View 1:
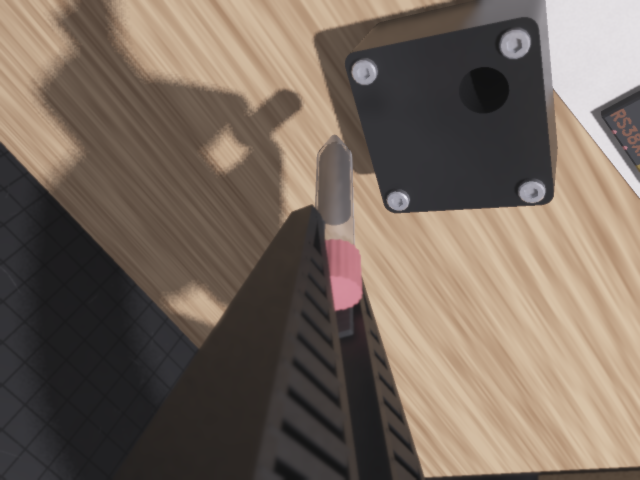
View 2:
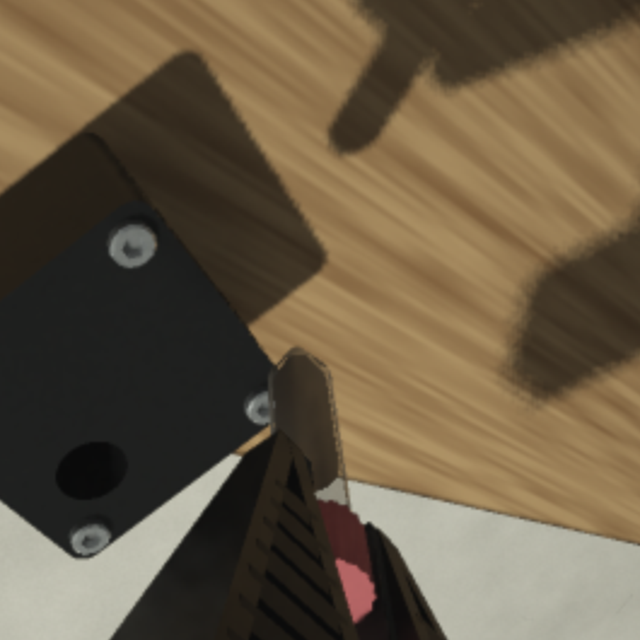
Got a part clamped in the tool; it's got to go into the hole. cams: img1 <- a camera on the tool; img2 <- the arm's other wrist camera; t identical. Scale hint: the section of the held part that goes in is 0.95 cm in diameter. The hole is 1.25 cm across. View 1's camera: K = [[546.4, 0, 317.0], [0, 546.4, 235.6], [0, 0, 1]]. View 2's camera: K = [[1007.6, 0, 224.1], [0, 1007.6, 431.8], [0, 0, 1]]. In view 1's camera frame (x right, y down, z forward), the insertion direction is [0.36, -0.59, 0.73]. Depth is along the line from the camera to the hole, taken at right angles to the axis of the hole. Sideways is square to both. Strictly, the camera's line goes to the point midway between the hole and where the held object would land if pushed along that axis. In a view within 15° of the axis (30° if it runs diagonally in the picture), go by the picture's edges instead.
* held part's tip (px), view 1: [334, 138]
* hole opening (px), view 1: [483, 90]
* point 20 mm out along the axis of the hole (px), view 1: [471, 125]
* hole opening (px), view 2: [92, 471]
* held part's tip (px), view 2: [296, 352]
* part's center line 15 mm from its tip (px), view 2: [302, 406]
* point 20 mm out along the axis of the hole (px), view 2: [124, 550]
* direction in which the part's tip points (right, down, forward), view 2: [0.01, -0.57, 0.82]
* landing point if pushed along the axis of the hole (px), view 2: [270, 318]
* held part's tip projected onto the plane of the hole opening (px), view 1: [346, 121]

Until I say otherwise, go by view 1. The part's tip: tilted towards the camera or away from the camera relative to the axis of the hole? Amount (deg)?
1° towards

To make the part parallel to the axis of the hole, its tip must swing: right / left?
right

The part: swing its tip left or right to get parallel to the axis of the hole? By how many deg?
21° right

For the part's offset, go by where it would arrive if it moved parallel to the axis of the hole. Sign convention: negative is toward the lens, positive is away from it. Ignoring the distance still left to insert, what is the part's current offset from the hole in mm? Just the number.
27

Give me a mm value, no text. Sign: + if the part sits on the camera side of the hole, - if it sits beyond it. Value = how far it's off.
-27

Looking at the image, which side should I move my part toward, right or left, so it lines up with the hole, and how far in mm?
Right, 28 mm

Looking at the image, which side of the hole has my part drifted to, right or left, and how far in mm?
Left, 28 mm
